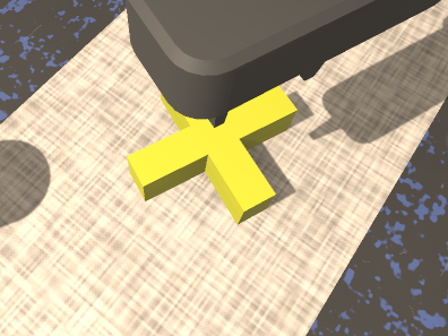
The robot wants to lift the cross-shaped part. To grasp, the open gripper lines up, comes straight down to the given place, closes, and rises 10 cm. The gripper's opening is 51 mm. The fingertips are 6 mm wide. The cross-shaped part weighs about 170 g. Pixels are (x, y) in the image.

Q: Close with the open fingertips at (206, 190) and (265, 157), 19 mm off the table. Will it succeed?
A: Yes
